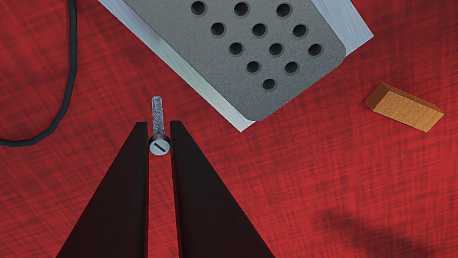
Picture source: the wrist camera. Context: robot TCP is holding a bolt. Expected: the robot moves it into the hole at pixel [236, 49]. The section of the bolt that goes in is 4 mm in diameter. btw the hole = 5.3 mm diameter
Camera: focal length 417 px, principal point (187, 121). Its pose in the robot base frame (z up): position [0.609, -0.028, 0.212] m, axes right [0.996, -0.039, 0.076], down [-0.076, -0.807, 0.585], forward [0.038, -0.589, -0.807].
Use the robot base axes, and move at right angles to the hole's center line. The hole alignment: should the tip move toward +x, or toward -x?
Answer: +x
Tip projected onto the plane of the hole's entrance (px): (156, 90)

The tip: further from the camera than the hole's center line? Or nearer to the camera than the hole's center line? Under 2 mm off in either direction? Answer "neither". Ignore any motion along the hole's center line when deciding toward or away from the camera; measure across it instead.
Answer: Further

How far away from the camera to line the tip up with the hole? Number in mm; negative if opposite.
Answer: -11.6
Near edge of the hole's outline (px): (235, 43)

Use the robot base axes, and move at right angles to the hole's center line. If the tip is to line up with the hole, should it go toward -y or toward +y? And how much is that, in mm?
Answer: +y, 16.1 mm
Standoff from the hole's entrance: 6.9 mm

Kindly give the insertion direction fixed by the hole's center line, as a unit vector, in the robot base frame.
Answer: [0.00, 0.00, -1.00]

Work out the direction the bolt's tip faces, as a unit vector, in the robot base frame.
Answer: [-0.02, -0.02, -1.00]
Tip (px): (156, 99)
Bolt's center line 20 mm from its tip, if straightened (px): (157, 129)
